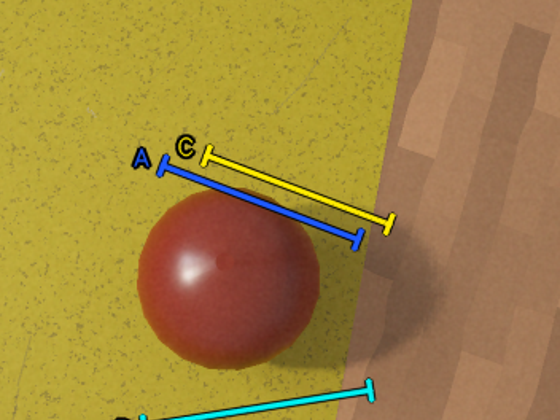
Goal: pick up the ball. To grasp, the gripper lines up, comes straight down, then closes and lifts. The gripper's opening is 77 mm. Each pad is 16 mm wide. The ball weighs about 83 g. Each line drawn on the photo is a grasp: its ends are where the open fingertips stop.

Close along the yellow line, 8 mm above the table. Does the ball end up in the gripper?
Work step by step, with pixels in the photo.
Open fingertips: [206, 155] and [389, 224]
Way in: clear.
Between the pads: nothing. They close 6 mm to the side of it.
Answer: No
